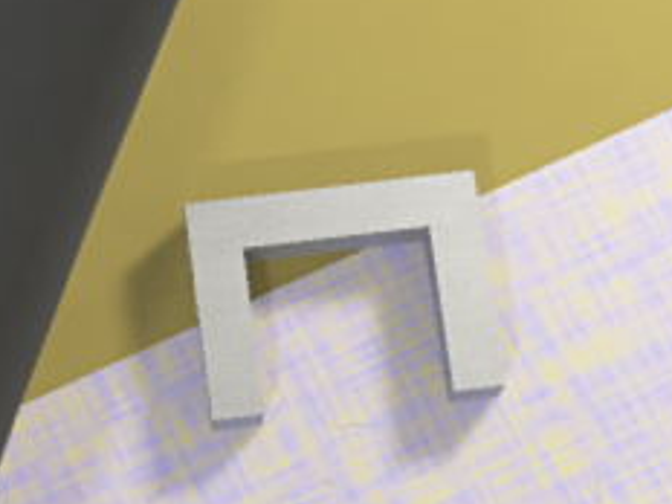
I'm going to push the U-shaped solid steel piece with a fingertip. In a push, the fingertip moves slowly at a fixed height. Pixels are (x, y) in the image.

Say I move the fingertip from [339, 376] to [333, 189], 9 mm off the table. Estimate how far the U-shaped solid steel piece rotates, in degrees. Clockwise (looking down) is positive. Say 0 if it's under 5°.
0
